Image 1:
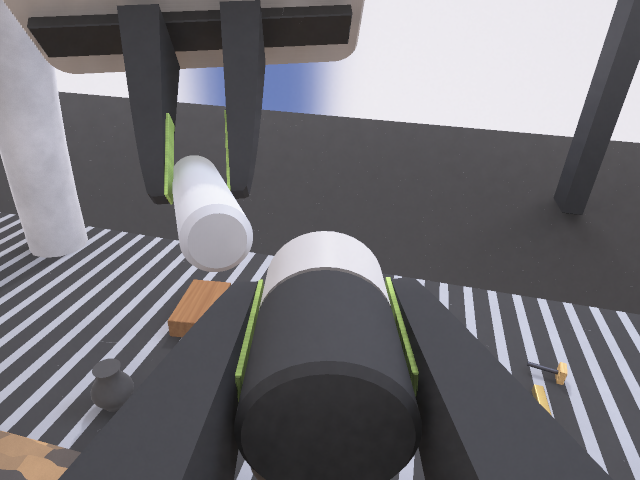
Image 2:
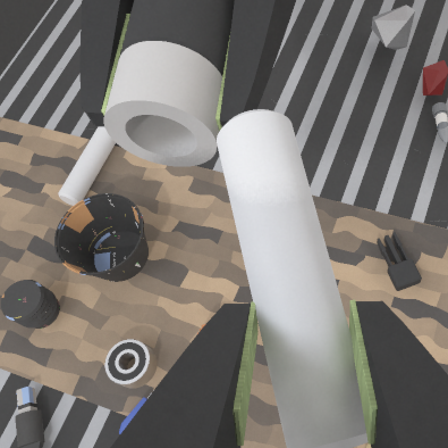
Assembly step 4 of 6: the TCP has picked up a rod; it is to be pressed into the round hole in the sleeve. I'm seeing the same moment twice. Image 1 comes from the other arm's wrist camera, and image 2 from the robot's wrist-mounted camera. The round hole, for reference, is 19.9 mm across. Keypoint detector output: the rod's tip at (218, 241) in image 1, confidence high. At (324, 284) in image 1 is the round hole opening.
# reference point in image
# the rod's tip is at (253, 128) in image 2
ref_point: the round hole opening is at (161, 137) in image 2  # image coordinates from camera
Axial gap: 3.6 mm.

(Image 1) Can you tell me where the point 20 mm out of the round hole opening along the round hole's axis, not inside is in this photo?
(323, 251)
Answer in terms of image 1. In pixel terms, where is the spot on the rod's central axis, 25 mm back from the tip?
(208, 214)
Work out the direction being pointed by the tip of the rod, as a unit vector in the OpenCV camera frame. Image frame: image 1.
[0.32, 0.35, -0.88]
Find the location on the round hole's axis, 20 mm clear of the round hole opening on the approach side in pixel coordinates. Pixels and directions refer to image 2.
(148, 200)
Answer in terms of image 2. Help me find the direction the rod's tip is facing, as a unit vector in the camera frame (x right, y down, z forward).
[-0.24, -0.93, 0.27]
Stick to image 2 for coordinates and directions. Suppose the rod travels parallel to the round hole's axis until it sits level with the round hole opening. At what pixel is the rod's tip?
(254, 117)
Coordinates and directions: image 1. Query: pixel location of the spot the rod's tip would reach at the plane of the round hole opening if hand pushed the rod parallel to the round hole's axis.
(215, 247)
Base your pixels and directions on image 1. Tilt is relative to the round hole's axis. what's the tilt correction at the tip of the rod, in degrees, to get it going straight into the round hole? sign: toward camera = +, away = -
-8°
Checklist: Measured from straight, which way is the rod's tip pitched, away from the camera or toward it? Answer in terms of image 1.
The tip is pitched 8° toward the camera.
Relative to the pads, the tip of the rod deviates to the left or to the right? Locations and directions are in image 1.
Right
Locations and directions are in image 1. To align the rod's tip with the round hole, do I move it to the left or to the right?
Right
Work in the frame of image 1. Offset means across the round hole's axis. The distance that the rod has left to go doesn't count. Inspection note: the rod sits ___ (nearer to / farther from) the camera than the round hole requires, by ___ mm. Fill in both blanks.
Nearer to, 4.3 mm
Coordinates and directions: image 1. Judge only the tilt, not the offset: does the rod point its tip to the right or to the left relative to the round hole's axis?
Right
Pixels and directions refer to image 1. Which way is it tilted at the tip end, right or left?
right
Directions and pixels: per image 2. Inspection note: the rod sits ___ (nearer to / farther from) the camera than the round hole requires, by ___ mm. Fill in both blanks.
Nearer to, 19.6 mm
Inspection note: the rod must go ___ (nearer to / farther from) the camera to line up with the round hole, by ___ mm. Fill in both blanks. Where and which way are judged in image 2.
Farther from, 19.6 mm
